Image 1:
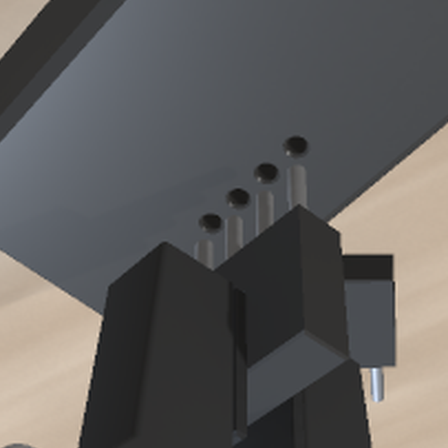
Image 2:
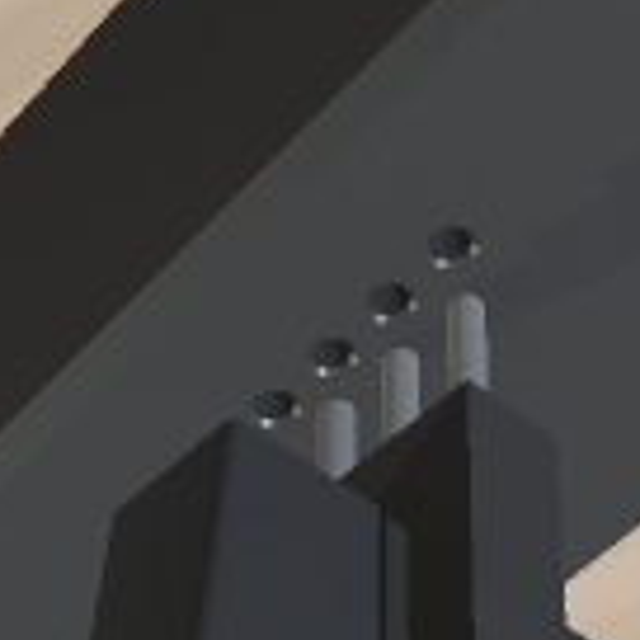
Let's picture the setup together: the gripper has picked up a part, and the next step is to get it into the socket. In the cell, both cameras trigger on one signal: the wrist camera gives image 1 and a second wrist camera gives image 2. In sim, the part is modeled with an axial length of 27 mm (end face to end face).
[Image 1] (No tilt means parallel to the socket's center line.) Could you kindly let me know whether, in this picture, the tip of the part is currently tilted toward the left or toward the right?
The tip is tilted toward the left.

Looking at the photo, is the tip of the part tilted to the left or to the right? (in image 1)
To the left.

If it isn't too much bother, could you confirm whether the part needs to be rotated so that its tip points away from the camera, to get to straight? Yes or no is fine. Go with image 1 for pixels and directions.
Yes

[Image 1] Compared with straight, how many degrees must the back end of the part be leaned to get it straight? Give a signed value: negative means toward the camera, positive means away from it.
-4°

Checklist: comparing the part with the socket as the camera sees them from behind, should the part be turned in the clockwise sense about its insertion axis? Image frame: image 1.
No

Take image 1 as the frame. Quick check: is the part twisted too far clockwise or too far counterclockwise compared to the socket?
clockwise

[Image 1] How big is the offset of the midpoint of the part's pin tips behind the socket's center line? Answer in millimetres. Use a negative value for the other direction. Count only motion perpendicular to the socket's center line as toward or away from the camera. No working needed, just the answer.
0.1

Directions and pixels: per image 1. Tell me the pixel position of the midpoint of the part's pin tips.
(249, 209)

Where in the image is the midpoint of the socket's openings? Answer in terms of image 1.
(252, 186)

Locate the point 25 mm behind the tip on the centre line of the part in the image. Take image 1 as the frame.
(250, 381)

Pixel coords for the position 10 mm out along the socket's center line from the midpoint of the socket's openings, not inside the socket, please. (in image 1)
(244, 242)

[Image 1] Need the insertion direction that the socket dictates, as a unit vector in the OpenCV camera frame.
[0.10, -0.69, 0.71]

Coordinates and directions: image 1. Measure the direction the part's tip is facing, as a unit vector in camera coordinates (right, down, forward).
[0.00, -0.75, 0.66]

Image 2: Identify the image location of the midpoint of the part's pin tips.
(367, 387)

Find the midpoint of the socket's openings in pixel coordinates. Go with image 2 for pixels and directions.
(360, 330)

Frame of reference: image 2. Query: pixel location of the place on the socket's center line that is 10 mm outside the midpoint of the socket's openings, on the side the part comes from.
(377, 469)

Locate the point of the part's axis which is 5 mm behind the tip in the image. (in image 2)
(367, 453)

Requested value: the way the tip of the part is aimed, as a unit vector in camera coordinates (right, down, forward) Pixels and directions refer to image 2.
[0.00, -0.75, 0.66]

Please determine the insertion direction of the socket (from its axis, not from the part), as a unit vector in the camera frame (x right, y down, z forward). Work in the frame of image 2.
[-0.10, -0.79, 0.60]

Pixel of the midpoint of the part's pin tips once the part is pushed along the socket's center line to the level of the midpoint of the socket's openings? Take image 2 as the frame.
(360, 329)

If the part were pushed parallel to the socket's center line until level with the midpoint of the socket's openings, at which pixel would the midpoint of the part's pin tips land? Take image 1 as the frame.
(252, 186)

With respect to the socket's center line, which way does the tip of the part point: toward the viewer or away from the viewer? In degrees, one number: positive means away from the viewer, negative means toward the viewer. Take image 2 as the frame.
5

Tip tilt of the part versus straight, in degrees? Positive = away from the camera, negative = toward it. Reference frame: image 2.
+5°
